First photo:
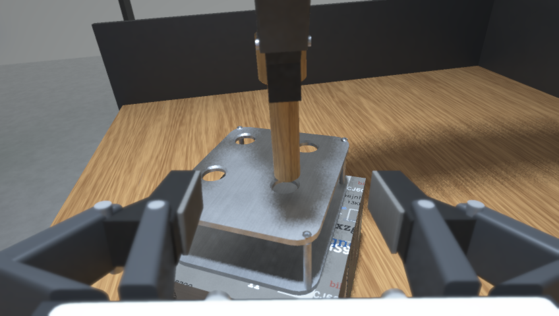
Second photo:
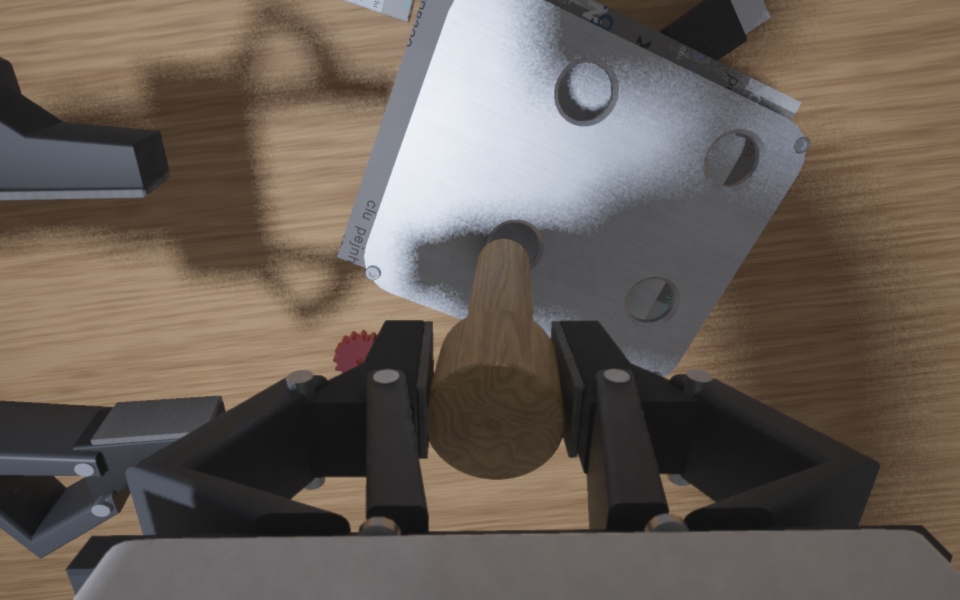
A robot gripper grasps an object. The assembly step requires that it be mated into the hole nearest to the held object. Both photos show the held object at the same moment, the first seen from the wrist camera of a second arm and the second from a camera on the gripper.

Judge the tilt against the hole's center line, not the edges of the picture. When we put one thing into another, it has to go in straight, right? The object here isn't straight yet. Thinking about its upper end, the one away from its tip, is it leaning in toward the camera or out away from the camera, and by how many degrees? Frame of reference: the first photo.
In toward the camera, 4 degrees.
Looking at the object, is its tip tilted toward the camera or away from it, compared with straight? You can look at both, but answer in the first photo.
away
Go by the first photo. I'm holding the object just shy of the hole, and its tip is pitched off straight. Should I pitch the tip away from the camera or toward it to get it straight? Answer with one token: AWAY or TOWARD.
TOWARD
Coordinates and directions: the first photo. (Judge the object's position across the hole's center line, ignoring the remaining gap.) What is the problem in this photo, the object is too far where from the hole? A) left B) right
B
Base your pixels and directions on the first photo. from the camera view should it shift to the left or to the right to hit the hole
to the left
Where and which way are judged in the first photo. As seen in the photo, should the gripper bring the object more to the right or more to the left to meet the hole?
It should bring it more to the left.
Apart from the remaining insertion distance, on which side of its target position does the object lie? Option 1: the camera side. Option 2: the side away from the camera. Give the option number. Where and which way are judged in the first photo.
1
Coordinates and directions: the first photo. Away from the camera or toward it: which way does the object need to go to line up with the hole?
away
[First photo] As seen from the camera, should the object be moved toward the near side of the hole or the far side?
far
